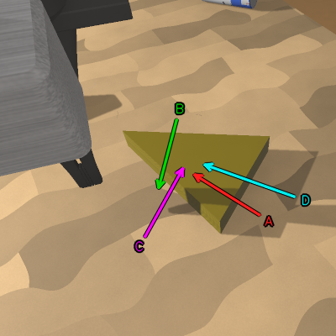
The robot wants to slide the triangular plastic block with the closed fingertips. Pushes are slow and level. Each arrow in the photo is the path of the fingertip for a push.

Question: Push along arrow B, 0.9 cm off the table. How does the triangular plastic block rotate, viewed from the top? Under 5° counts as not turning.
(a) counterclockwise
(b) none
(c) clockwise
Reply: a
